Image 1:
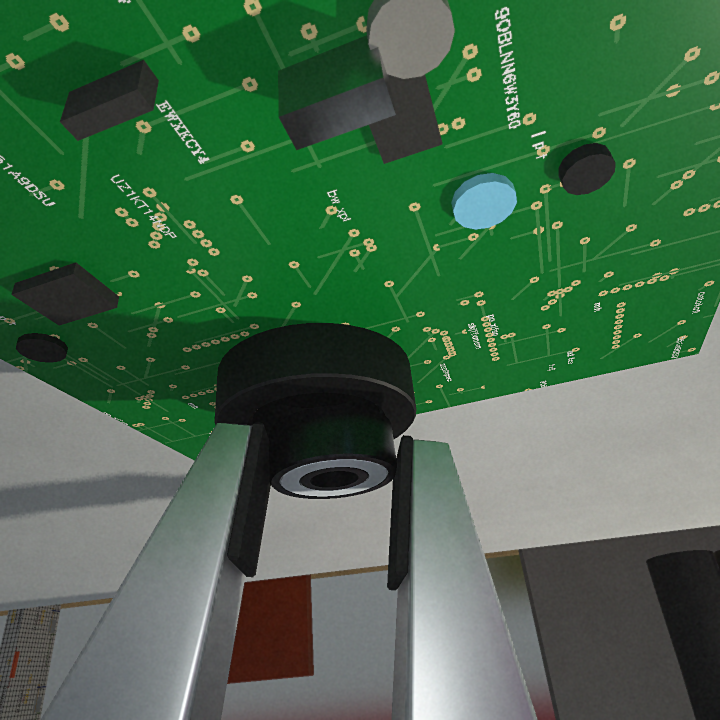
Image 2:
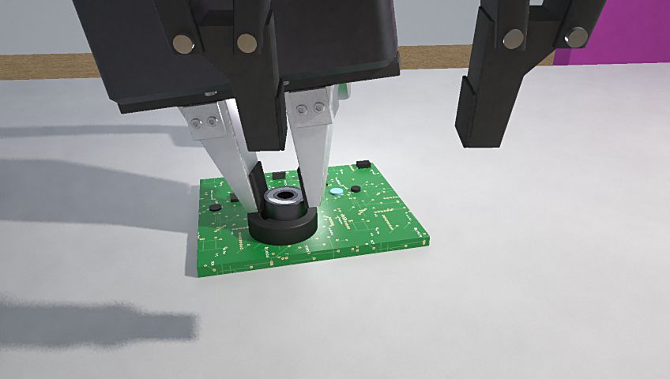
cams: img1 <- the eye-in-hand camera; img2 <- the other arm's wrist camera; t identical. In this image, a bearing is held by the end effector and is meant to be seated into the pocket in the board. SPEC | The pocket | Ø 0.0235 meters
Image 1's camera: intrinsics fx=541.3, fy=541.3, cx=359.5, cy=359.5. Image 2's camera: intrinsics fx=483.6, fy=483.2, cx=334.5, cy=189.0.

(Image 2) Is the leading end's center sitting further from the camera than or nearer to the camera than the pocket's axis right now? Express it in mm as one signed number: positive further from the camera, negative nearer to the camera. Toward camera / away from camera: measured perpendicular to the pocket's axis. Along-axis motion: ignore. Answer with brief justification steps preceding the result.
Image 2: leading end at [286, 210], pocket at [282, 210]
Image 1: leading end at [330, 432], pocket at [317, 424]
Let g be the gap along the axis, d the offset away from image 2's camera, and s the offset to the right in image 2
s ≈ 1.9 mm
In image 2 it looks 0.1 mm out along the axis: 0.88 g + 0.48 d = 0.1
In image 1 it looks 1.7 mm out along the axis: 0.91 g - 0.39 d - 0.11 s = 1.7
Solving: g = 1.2 mm, d = -2.0 mm
So: -2.0

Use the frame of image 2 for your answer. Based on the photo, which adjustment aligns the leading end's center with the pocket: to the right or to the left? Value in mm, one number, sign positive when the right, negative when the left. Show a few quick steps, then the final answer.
Leading end at [286, 210], pocket at [282, 210]
Gap along the axis ≈ 1.2 mm
Pushed straight in, it lands at [286, 212]
Its miss has a component of 3.7 px to the right
Scale that way ≈ 1.91 px/mm
Offset = 3.7 / 1.91 = 1.9 mm
So: -1.9
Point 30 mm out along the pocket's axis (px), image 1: [325, 600]
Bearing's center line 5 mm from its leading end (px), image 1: [332, 458]
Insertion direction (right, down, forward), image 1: [-0.08, -0.86, 0.51]
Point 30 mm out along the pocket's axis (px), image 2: [279, 158]
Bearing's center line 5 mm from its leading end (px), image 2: [285, 201]
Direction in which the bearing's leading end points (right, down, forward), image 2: [-0.01, 0.90, 0.43]
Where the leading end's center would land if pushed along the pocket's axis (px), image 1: [330, 426]

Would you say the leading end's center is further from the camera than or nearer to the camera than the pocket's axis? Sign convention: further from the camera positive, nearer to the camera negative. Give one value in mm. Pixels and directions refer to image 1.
1.6
